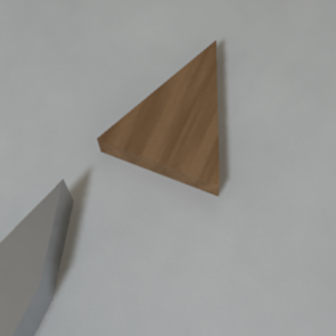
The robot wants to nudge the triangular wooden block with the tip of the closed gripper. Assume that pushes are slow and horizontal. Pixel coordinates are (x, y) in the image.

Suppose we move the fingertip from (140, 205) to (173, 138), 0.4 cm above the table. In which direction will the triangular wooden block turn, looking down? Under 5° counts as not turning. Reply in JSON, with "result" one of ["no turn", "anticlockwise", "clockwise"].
{"result": "no turn"}
